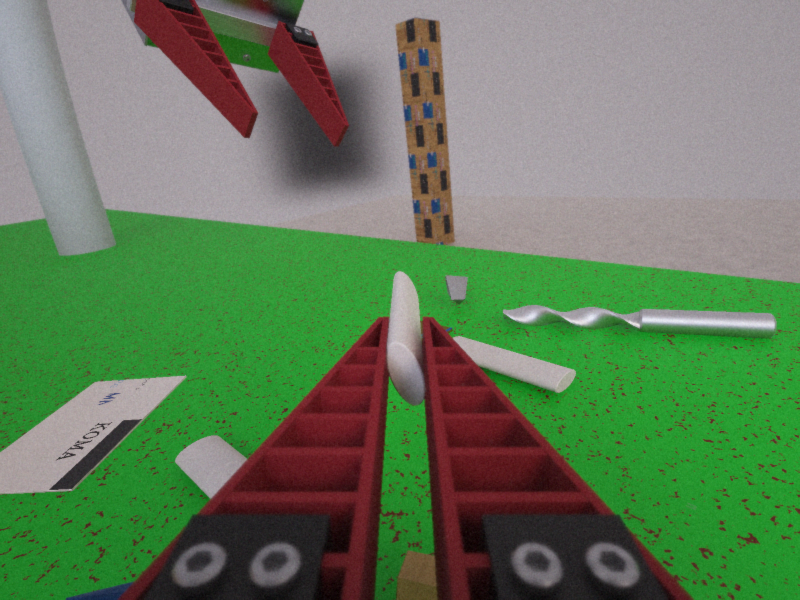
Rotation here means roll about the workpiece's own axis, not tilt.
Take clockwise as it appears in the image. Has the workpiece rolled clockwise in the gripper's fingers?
No
